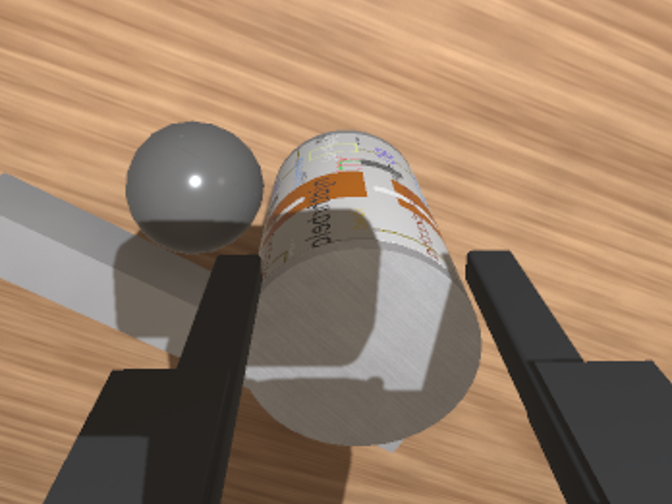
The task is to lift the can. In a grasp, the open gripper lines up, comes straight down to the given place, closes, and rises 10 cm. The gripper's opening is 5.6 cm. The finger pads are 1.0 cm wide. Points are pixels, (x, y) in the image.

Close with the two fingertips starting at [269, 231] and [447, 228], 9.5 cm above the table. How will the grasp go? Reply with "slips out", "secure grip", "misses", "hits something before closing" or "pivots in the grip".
slips out
